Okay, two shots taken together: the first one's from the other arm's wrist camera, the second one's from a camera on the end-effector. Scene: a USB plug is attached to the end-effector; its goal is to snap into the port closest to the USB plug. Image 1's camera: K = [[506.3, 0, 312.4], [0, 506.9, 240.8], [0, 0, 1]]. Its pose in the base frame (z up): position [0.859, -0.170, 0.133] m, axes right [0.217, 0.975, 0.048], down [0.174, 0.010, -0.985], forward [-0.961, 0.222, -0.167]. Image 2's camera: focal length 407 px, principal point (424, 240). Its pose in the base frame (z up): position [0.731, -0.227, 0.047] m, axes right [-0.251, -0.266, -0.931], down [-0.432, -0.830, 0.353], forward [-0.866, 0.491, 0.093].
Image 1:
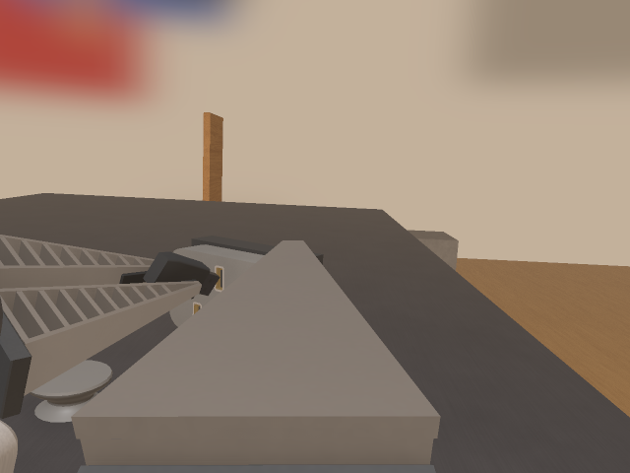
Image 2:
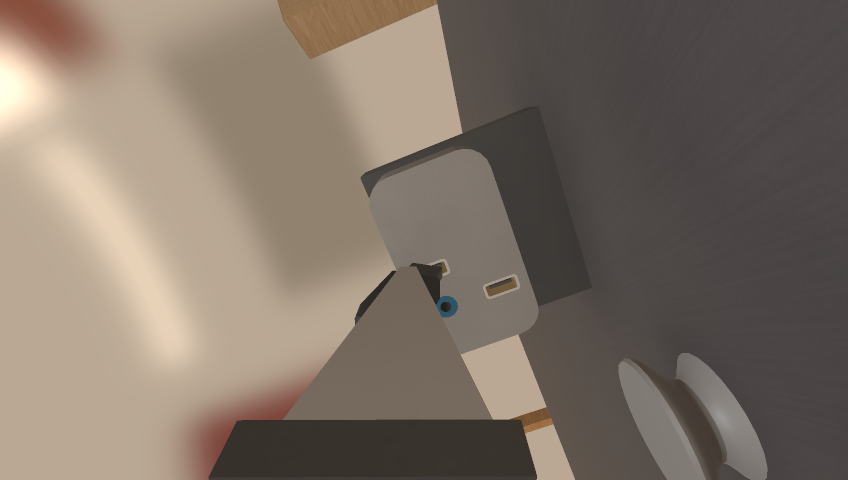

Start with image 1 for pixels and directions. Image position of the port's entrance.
(219, 278)

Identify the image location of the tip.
(211, 284)

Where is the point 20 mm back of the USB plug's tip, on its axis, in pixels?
(186, 277)

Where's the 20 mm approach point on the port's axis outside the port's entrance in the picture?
(192, 285)

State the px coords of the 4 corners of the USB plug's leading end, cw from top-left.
(215, 272), (220, 277), (208, 296), (203, 291)

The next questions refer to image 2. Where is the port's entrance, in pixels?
(431, 271)

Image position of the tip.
(427, 270)

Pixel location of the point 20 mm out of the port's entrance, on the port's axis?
(433, 292)

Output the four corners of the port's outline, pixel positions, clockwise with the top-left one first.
(414, 271), (443, 260), (447, 271), (419, 282)

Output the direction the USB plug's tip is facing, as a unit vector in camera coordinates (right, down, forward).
[0.34, -0.36, 0.87]

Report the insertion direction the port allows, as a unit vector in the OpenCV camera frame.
[-0.01, -0.29, 0.96]

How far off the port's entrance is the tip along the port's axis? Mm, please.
11.2 mm

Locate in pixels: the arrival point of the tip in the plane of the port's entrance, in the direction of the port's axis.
(426, 259)

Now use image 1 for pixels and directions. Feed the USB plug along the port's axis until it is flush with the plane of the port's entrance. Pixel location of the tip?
(226, 280)

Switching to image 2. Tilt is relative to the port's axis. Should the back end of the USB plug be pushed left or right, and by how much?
Right, 21°

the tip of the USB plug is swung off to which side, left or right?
right

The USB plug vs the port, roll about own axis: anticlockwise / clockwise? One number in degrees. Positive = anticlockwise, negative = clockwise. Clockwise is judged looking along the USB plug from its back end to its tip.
-22

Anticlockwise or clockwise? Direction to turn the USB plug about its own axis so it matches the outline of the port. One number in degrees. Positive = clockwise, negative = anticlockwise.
-22

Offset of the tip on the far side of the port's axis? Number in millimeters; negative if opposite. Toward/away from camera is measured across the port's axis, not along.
-5.1

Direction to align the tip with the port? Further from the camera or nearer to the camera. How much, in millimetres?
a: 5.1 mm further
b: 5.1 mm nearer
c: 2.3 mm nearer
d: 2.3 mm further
a

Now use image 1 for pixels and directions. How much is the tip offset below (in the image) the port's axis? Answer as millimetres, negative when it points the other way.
+2.0

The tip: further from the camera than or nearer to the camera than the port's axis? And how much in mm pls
Nearer, 5.0 mm

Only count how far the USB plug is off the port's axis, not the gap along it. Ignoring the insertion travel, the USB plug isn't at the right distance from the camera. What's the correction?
Move it farther from the camera.
